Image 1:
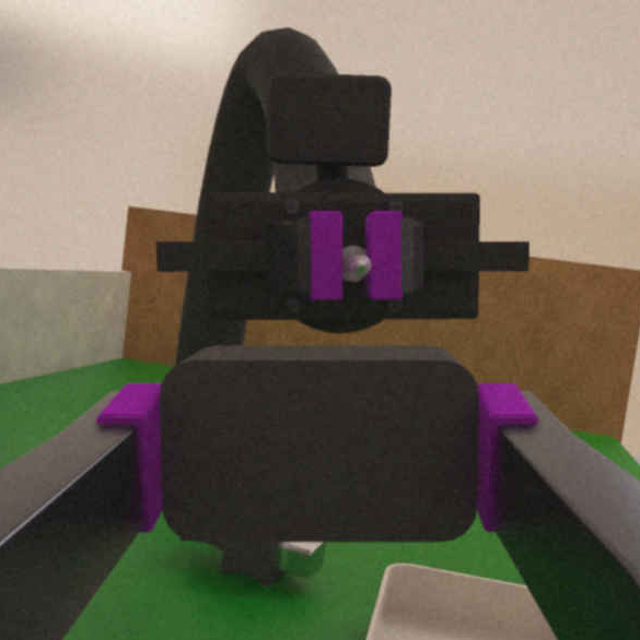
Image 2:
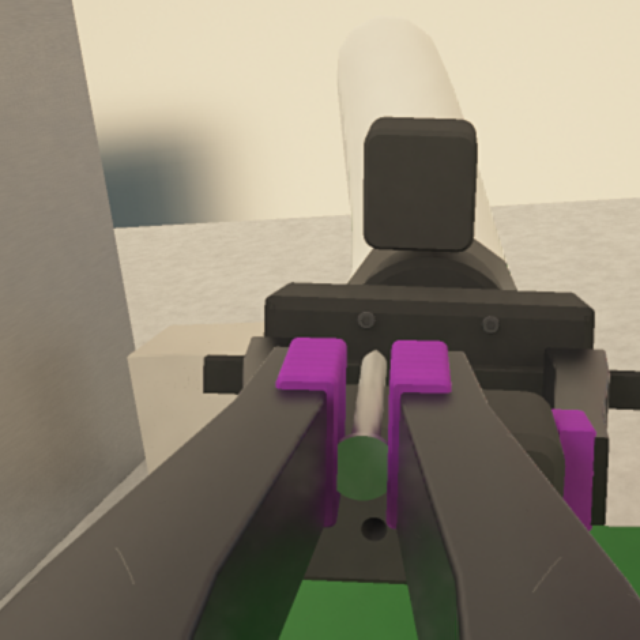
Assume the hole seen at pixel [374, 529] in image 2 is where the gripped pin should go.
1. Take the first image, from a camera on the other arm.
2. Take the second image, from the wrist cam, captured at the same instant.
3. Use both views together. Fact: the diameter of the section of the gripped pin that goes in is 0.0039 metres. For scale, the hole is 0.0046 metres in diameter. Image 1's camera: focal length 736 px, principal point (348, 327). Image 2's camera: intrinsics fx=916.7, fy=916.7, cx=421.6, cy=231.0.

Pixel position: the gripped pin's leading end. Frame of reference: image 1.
(363, 265)
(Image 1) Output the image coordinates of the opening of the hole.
(361, 438)
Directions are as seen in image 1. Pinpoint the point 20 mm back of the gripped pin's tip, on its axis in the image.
(357, 264)
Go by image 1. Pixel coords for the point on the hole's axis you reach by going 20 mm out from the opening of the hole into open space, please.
(359, 415)
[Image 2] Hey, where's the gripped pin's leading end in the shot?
(375, 351)
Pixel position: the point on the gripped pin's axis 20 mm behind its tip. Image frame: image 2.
(370, 399)
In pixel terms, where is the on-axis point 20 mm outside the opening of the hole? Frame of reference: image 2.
(363, 599)
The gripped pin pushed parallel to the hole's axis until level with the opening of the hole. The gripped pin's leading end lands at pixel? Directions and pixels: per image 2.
(376, 350)
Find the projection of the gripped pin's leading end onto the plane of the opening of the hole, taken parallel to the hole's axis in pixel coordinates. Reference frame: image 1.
(363, 265)
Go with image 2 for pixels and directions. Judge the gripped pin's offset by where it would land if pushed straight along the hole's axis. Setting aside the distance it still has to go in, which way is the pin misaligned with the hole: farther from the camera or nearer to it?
Nearer
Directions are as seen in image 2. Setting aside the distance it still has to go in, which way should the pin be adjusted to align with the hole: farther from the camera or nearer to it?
Farther
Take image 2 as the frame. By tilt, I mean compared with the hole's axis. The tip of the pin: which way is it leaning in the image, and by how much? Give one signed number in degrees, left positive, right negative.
2°
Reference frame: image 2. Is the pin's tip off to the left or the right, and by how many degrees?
The left, 2°
